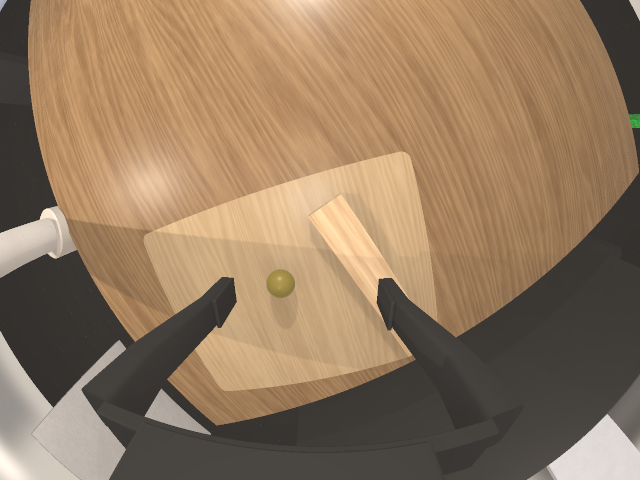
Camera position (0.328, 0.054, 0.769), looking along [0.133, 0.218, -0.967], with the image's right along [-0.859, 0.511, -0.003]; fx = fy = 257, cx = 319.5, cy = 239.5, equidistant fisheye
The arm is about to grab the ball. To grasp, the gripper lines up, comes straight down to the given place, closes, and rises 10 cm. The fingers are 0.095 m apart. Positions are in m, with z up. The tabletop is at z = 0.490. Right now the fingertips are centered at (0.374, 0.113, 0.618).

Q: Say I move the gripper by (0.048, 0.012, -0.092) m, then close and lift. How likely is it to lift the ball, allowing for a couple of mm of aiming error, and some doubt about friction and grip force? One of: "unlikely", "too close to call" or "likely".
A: unlikely
